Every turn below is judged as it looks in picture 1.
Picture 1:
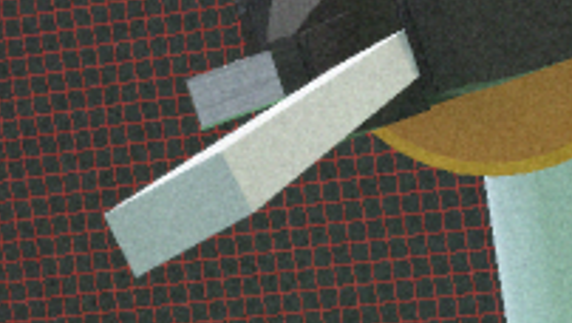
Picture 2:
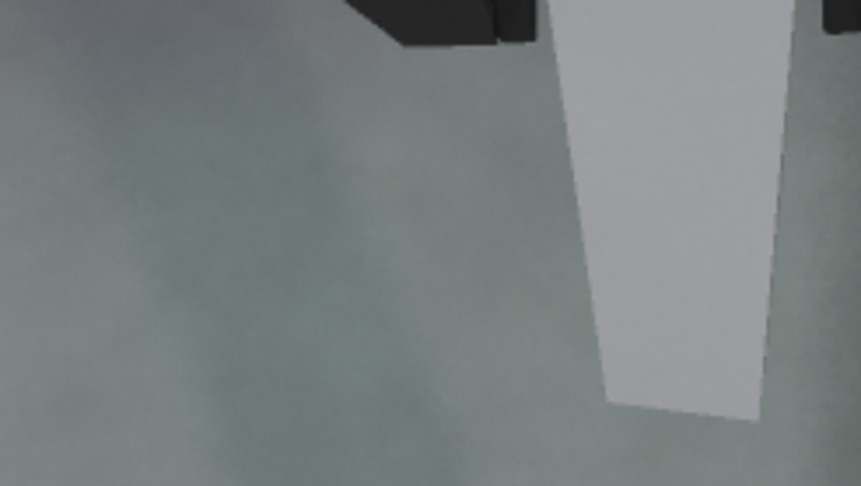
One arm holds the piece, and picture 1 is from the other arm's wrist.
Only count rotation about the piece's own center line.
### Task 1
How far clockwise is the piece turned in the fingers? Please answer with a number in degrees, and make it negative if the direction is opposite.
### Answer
-9

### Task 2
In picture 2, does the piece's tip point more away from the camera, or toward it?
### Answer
away
